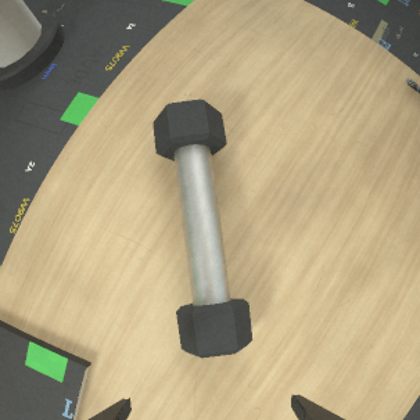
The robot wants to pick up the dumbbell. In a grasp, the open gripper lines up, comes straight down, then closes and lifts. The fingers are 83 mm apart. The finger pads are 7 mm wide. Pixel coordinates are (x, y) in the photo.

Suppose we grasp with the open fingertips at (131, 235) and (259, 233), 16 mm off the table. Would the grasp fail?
No
